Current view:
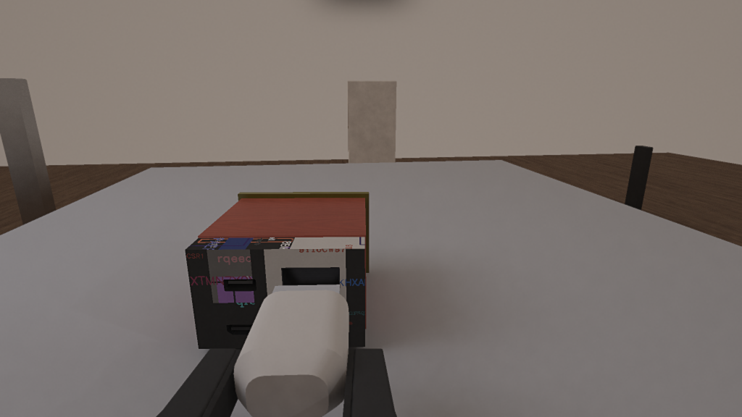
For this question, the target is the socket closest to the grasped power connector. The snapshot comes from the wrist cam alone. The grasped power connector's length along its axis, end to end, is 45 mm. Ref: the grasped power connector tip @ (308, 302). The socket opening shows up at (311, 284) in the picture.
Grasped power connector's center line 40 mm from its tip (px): (290, 384)
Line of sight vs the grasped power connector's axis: 29 degrees
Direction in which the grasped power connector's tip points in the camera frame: [-0.04, -0.27, 0.96]
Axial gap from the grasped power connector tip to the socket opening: 23.4 mm
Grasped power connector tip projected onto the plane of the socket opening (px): (316, 273)
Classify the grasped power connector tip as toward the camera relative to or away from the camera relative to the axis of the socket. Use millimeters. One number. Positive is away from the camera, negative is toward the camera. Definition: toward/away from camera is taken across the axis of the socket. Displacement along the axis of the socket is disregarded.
-5.4
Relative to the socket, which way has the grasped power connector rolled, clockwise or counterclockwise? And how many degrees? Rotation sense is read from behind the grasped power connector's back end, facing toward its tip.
0 degrees
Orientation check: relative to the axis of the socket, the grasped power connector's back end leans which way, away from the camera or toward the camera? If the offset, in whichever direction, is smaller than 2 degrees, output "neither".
neither
